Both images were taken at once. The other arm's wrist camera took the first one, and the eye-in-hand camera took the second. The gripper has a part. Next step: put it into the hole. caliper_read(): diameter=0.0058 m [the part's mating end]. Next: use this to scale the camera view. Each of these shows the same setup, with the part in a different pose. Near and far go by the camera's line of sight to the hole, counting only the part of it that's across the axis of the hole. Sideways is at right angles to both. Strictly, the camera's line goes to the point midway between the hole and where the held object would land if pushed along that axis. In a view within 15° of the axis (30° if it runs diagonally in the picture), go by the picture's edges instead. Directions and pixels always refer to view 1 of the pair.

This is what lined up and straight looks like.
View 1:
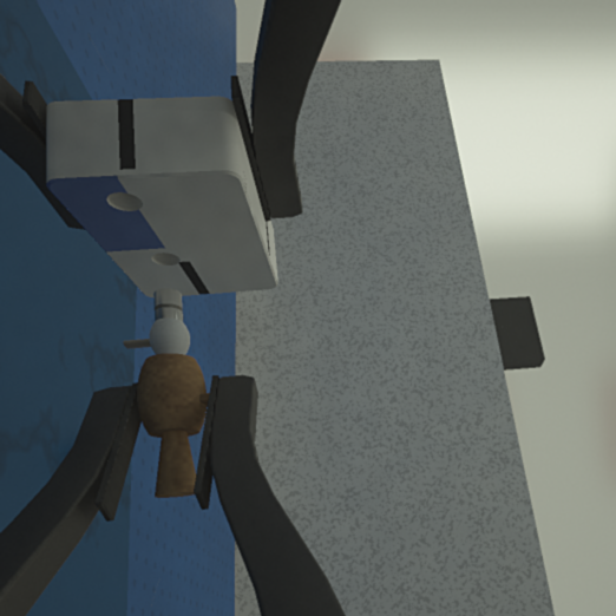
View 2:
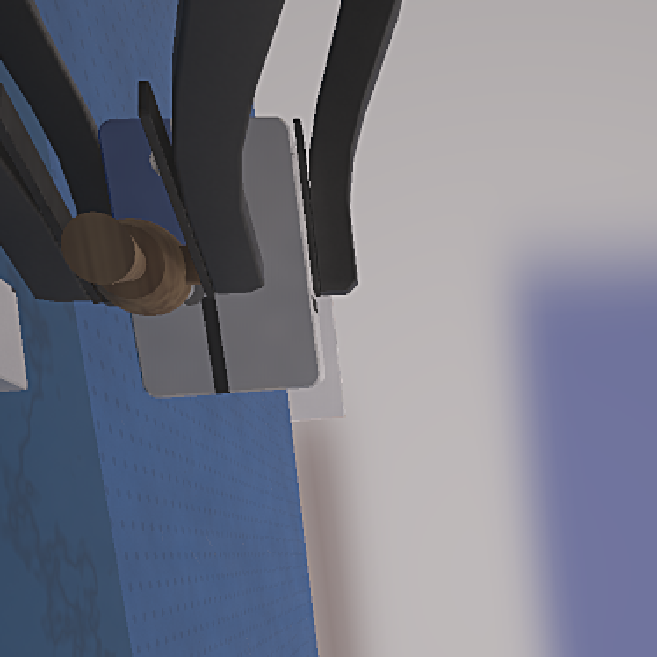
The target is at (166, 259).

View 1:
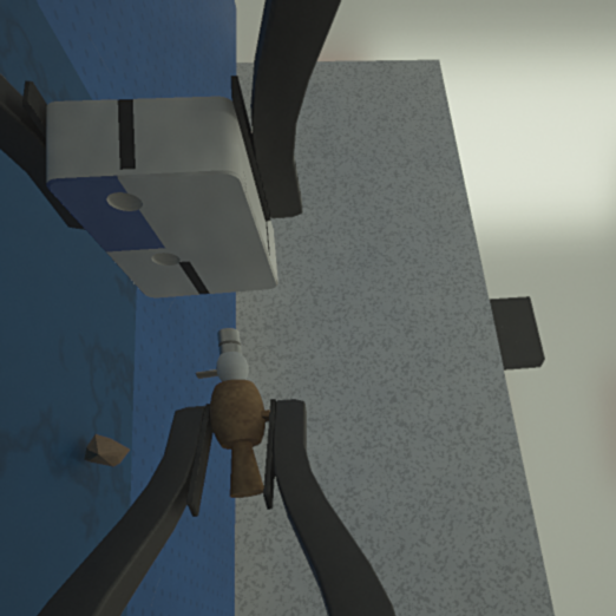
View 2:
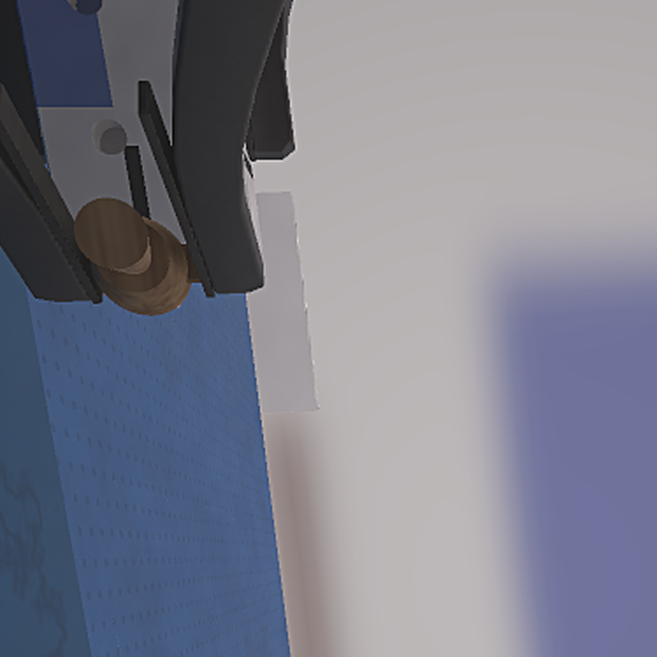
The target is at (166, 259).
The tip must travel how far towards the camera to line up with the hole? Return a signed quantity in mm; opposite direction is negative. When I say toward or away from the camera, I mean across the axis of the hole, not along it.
25.5
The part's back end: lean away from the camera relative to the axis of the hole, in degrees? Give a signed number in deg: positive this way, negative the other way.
-5.0

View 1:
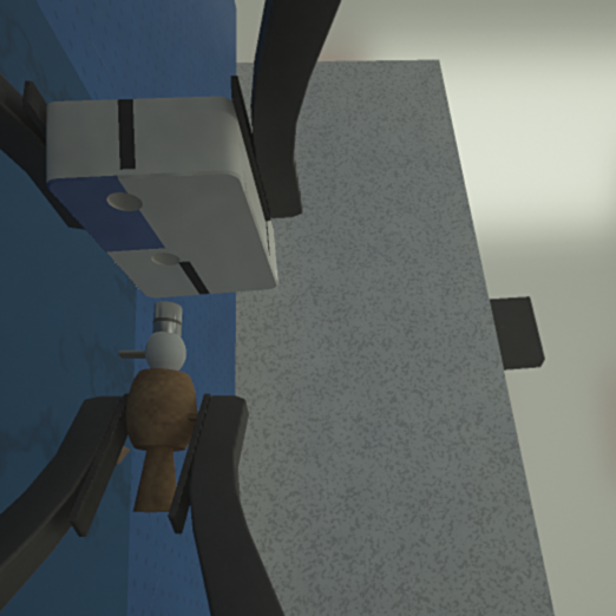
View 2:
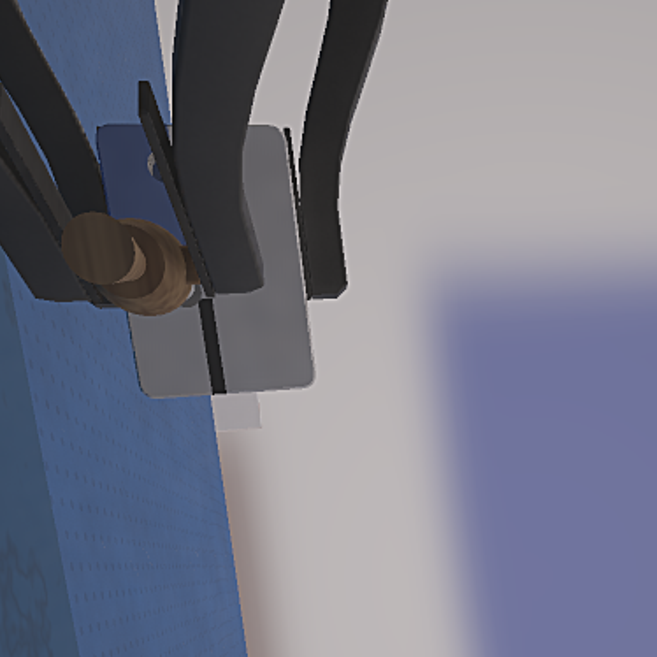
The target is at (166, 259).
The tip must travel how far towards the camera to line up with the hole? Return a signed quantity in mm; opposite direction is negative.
0.0

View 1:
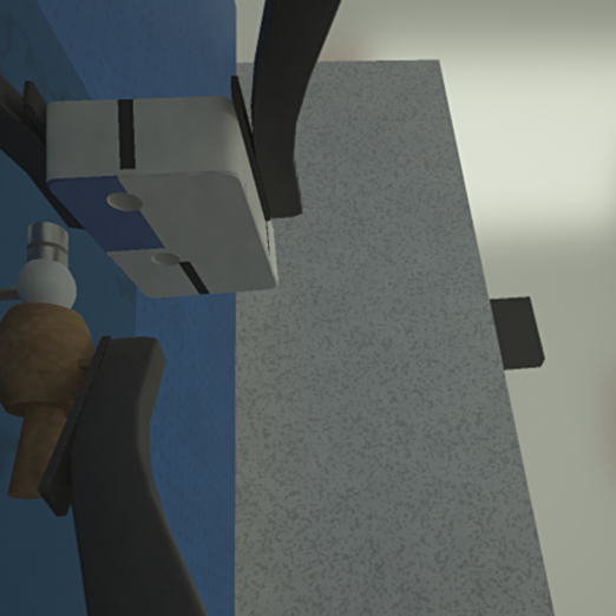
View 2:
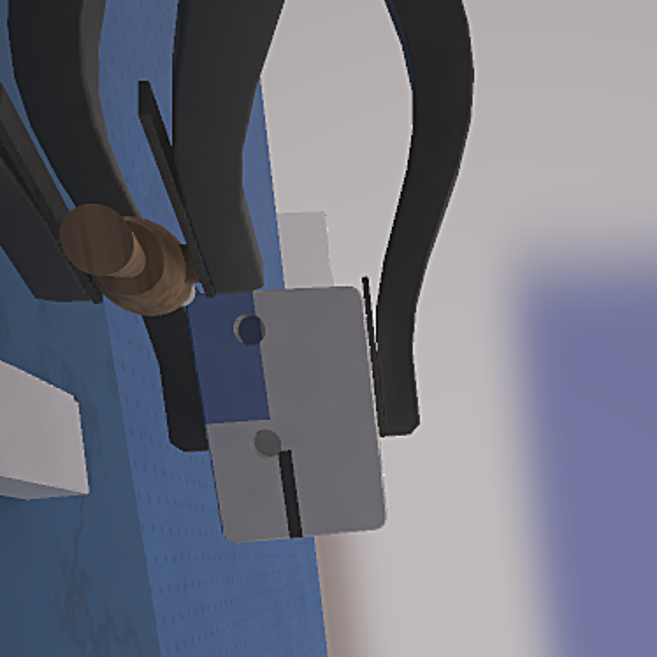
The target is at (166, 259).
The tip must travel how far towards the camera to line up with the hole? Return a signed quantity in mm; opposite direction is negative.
-23.7
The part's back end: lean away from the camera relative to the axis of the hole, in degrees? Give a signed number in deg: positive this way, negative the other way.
-2.4
